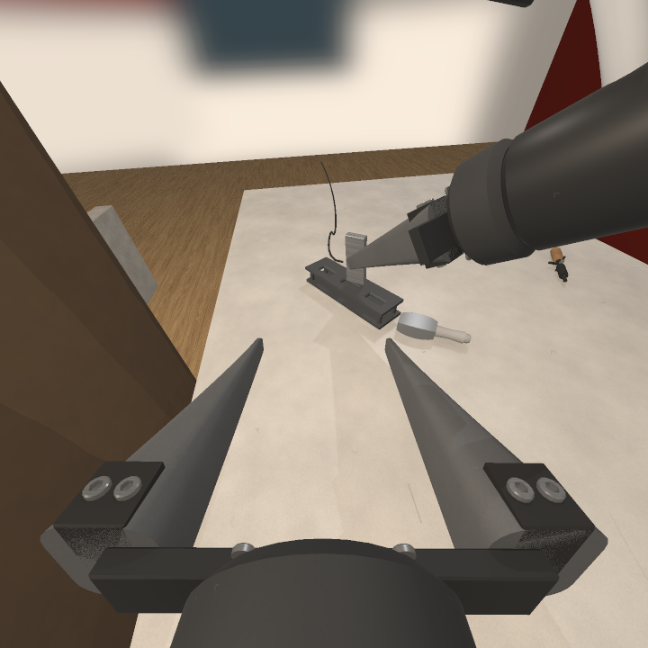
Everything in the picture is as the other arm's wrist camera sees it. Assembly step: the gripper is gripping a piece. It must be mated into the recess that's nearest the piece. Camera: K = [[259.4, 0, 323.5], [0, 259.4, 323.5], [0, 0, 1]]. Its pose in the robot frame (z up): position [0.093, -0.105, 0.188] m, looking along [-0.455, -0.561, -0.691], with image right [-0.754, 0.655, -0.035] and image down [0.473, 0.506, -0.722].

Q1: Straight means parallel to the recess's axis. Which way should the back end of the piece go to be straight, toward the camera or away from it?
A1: Away from the camera, by 4°.
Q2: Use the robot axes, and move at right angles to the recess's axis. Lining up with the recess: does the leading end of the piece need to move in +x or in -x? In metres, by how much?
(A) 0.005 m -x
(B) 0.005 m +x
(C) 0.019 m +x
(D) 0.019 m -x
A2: B
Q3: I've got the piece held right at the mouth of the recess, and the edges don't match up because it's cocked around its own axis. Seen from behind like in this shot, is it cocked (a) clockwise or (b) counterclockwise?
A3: b
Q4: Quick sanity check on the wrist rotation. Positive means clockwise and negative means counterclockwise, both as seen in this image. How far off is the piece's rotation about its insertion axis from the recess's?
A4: -18°
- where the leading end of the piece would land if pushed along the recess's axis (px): [356, 283]
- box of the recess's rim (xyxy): [340, 278, 358, 288]
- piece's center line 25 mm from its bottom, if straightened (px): [357, 260]
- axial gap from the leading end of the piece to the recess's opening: 0.003 m
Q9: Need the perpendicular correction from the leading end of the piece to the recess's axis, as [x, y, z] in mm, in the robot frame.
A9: [5.5, -5.2, 0.0]
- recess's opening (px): [349, 283]
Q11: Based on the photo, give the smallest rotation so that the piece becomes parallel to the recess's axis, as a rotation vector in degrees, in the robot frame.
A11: [0, -5, 0]
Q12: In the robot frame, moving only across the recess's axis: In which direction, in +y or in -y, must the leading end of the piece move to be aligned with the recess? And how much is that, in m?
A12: 0.005 m -y
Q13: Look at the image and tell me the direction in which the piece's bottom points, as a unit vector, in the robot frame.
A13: [-0.09, 0.00, -1.00]
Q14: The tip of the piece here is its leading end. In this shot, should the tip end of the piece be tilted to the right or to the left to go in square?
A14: It should be tilted to the left.
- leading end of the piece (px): [356, 281]
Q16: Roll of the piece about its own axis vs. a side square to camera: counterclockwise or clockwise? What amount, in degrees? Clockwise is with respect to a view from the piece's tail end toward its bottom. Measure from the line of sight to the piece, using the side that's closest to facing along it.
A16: 26 degrees clockwise
